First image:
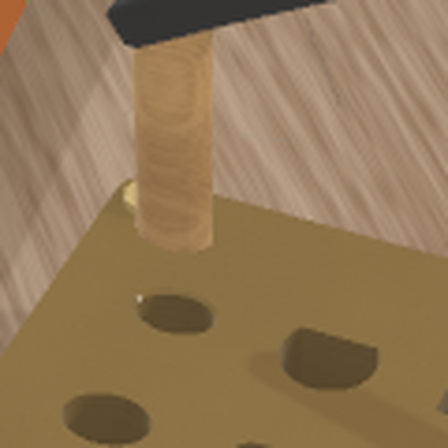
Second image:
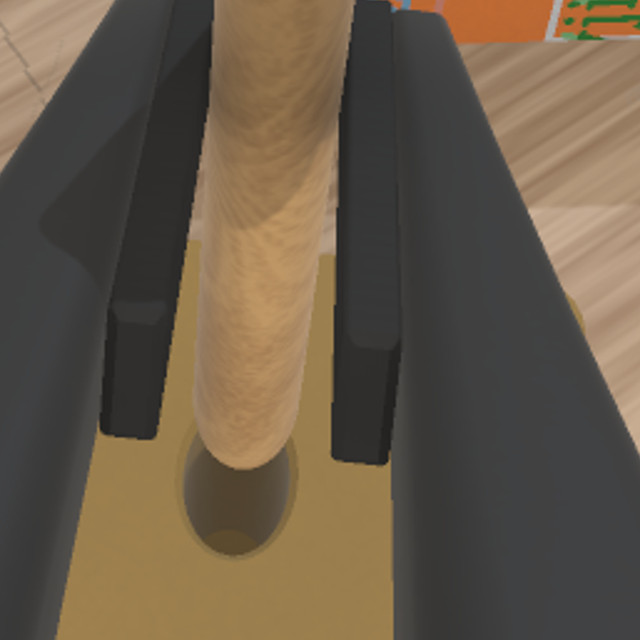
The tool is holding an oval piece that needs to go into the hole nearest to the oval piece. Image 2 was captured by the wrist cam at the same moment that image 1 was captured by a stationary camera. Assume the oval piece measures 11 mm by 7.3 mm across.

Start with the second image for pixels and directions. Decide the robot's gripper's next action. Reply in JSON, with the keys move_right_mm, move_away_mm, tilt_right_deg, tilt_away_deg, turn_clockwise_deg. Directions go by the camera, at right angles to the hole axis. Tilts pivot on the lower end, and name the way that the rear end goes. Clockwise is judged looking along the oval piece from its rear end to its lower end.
{"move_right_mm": -0.2, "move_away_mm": 0.1, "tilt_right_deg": 0, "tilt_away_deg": 0, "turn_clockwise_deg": 0}

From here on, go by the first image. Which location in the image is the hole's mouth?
(175, 311)

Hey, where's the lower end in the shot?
(175, 235)

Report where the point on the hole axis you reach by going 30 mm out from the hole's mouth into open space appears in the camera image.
(172, 141)

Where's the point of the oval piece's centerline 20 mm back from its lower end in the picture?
(173, 117)

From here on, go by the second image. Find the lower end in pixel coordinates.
(246, 395)

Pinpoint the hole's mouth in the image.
(236, 475)

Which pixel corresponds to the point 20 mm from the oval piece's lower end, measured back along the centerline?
(259, 254)

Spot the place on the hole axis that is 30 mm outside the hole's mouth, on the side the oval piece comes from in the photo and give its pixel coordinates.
(253, 281)

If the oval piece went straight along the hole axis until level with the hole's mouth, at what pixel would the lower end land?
(238, 477)

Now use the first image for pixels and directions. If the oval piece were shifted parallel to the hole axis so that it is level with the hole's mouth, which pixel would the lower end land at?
(176, 310)
